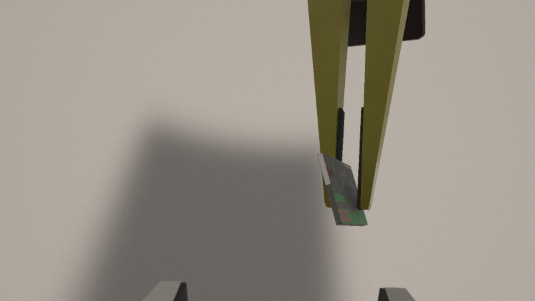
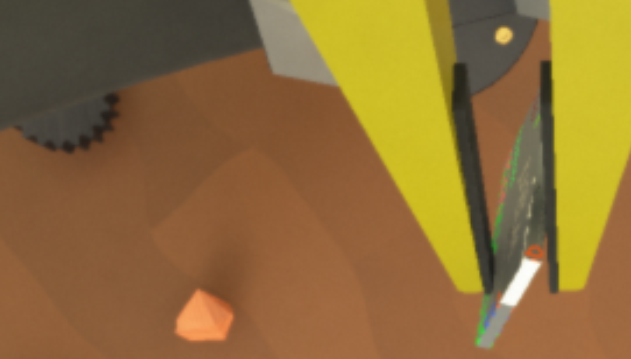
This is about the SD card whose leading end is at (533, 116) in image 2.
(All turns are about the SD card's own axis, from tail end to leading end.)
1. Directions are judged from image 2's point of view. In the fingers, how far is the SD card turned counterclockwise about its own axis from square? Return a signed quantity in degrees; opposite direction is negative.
-19.1

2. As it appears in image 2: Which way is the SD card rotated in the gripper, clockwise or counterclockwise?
Clockwise

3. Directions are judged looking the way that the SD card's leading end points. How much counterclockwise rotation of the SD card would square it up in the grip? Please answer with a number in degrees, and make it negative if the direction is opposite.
19.1

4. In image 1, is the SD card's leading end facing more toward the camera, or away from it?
Toward
